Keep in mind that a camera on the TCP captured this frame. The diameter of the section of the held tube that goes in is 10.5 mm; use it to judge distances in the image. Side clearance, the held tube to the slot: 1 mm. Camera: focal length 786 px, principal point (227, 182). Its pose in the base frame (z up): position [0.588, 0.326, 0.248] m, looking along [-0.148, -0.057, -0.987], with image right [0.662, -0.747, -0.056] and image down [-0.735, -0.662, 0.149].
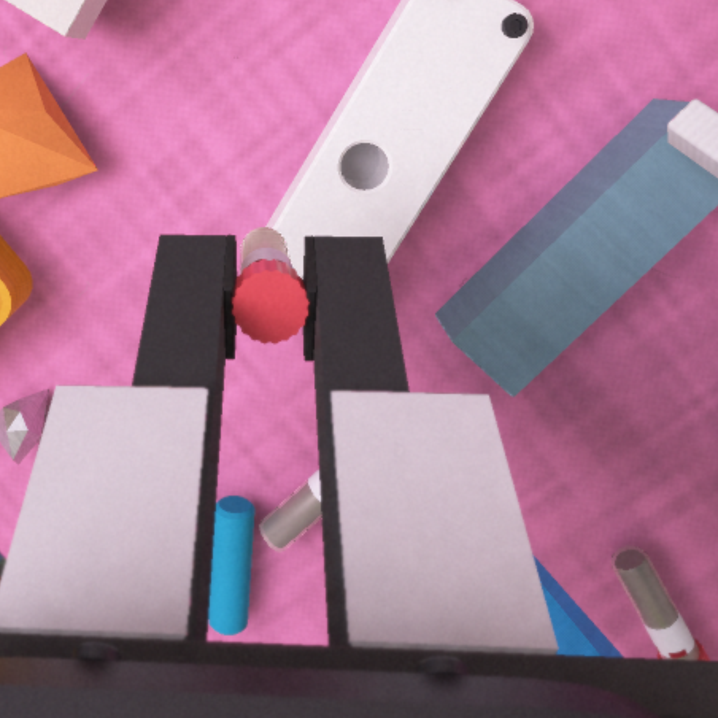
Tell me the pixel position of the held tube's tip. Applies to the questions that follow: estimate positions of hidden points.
(264, 249)
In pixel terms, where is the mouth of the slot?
(365, 167)
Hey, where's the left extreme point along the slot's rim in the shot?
(340, 166)
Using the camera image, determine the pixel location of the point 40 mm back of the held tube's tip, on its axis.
(270, 303)
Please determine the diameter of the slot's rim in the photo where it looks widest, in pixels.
49 px
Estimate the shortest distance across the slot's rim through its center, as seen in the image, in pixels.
47 px
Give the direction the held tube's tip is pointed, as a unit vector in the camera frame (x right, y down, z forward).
[0.02, -0.15, 0.99]
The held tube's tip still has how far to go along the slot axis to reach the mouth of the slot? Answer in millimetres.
Hard to tell when looking along the axis: roughly 17 to 39 mm. A side view would help.
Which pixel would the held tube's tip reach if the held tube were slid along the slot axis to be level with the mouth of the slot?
(265, 221)
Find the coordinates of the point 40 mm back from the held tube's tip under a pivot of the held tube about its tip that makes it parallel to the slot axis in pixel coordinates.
(261, 303)
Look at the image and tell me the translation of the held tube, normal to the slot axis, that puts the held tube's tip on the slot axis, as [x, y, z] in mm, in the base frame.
[28.0, -9.5, 0.0]
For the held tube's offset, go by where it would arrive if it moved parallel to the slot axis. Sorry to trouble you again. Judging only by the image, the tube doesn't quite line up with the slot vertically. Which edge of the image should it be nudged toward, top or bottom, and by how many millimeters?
Top, 14.7 mm
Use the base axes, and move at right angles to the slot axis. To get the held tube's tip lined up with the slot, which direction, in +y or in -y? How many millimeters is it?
-y, 9.5 mm
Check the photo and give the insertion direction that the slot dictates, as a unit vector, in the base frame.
[0.00, 0.00, -1.00]
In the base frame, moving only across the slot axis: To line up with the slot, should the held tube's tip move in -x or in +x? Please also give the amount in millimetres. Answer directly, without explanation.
+x, 28.0 mm
